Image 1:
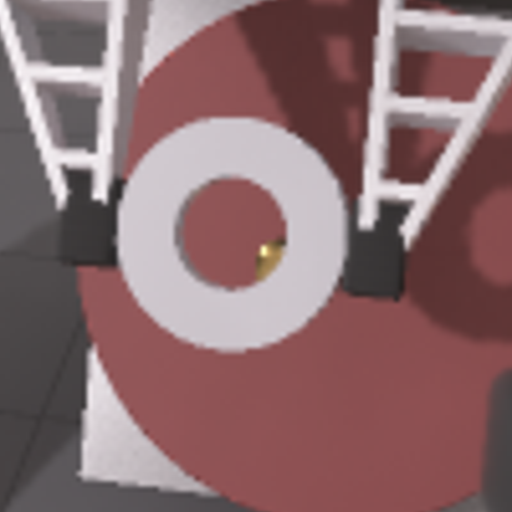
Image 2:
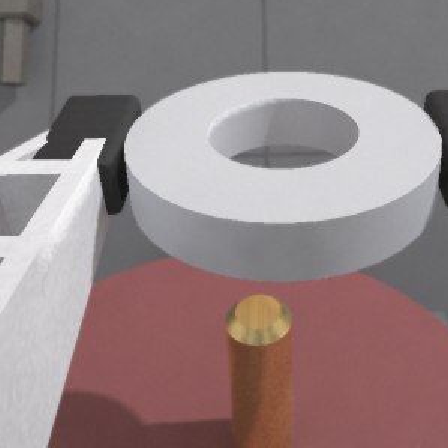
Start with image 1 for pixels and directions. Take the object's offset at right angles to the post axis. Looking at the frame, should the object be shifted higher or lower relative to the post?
Lower
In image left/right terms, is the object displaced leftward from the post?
Yes
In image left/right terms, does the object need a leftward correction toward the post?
No
